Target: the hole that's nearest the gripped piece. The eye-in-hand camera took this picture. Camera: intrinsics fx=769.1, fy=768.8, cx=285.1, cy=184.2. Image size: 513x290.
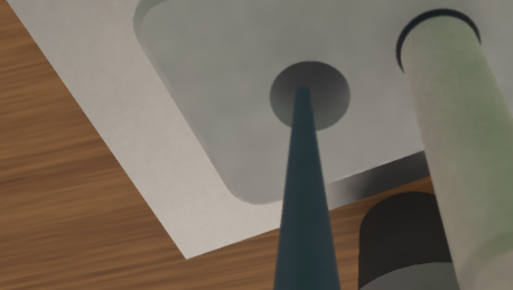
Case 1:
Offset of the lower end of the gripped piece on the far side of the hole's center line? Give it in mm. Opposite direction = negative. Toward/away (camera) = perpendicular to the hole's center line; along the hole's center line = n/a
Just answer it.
-2.5
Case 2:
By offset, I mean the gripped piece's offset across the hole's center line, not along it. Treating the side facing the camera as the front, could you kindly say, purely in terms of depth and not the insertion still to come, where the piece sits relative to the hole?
In front of it
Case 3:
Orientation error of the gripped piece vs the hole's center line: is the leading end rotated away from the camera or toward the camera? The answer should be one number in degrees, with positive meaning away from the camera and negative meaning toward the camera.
-26
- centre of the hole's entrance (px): (310, 97)
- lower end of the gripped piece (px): (302, 89)
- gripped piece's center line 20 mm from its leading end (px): (305, 241)
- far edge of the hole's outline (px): (311, 131)
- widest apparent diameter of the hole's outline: 81 px
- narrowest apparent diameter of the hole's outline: 70 px
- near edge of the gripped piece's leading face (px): (302, 85)
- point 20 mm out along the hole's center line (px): (314, 192)
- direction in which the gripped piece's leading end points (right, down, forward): [-0.01, -0.88, 0.47]
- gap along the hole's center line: 2.5 mm
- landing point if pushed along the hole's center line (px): (302, 79)
